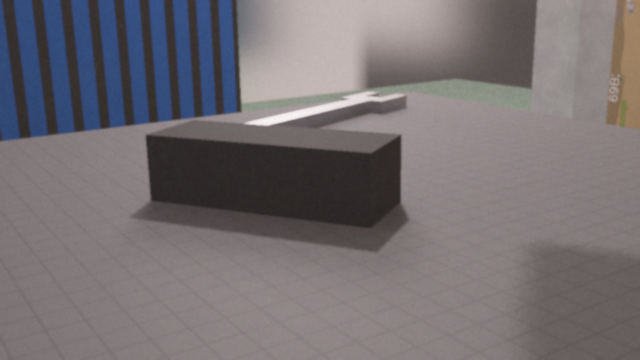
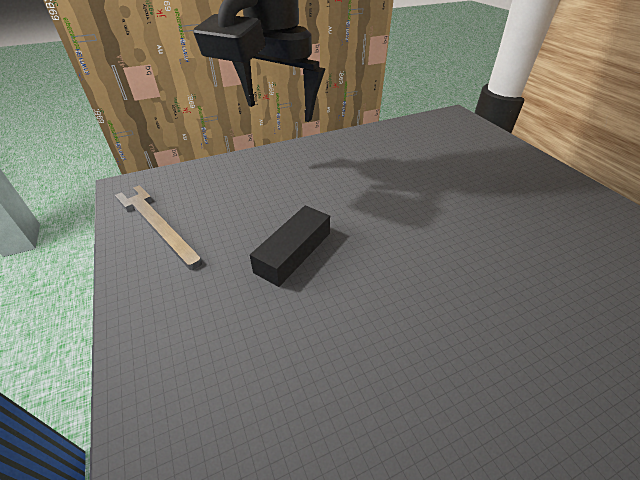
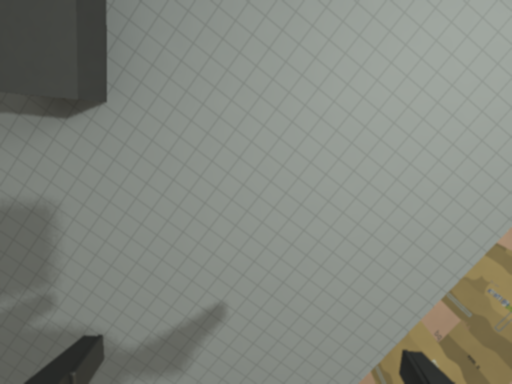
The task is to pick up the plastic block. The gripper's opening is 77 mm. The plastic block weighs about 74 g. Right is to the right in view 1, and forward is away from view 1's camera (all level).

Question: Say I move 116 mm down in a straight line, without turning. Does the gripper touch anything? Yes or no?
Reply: Yes
